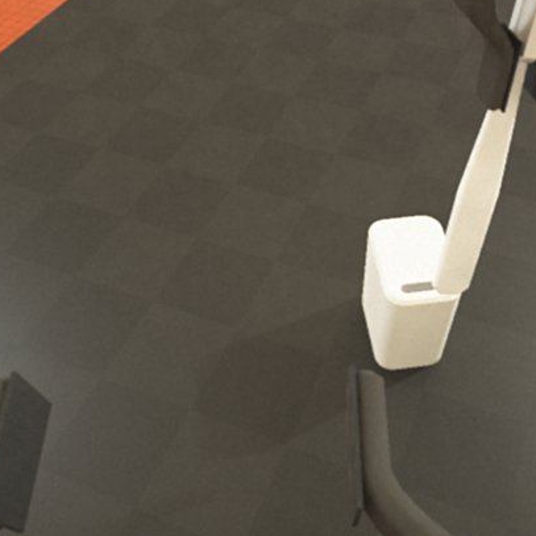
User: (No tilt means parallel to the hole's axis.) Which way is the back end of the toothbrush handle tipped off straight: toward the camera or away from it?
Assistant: The back end is tipped away from the camera.
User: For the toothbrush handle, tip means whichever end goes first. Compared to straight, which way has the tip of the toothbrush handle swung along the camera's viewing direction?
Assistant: Toward the camera
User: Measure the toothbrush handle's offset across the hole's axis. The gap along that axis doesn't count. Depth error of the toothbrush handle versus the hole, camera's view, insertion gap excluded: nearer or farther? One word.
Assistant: nearer
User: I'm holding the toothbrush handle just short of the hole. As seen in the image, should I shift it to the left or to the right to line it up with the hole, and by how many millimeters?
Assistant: To the left, 13.5 mm
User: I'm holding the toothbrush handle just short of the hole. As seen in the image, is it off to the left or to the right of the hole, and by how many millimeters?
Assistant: To the right, 13.5 mm
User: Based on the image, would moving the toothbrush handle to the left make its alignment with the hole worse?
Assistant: No
